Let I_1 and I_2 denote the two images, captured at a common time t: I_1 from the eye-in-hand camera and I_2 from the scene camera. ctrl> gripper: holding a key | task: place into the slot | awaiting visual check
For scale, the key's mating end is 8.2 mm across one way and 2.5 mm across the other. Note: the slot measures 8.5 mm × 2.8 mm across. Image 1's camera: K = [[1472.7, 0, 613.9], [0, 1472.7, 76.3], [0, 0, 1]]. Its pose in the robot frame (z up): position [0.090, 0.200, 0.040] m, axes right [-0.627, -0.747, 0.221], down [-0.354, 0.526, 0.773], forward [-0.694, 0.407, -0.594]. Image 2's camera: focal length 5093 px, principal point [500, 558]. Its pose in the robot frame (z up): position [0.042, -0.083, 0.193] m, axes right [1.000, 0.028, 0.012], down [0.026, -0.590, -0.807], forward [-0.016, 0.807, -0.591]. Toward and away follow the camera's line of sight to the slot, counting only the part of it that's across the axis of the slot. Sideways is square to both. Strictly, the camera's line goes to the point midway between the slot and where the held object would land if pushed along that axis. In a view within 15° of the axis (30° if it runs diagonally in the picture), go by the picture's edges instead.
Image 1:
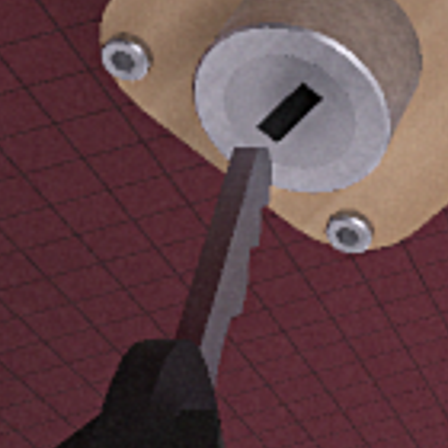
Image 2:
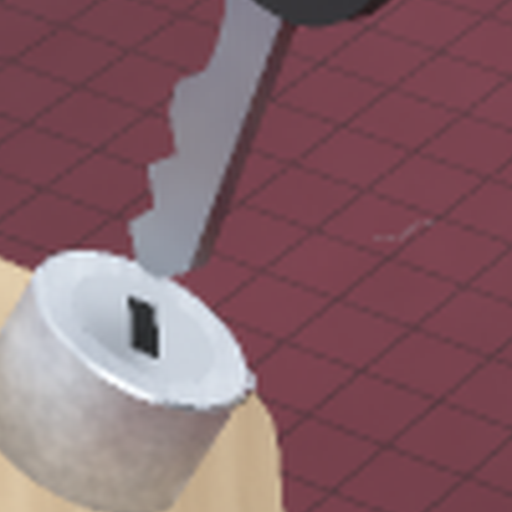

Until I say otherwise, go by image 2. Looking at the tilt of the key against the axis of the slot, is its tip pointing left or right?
Right
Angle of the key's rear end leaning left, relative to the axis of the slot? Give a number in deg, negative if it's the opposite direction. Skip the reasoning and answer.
9.7
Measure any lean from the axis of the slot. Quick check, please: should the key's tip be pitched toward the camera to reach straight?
Yes
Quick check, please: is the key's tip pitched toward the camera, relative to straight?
No
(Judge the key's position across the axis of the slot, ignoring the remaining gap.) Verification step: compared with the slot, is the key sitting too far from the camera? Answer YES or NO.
YES
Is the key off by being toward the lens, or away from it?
Away from the lens, 4 mm.
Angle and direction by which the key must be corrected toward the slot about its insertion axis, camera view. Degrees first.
42.4° clockwise
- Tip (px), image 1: [258, 157]
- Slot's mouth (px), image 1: [289, 112]
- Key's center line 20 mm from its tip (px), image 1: [216, 302]
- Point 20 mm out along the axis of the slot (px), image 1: [217, 232]
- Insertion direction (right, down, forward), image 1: [0.15, -0.53, 0.83]
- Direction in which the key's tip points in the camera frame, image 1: [0.01, -0.63, 0.78]
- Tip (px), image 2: [156, 269]
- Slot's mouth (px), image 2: [143, 327]
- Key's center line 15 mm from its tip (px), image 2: [207, 131]
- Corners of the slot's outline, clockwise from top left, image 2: [128, 295], [156, 306], [159, 360], [130, 348]
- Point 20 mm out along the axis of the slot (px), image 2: [250, 154]
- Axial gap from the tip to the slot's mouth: 4 mm
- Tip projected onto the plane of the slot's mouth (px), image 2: [137, 299]
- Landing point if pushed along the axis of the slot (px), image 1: [270, 137]
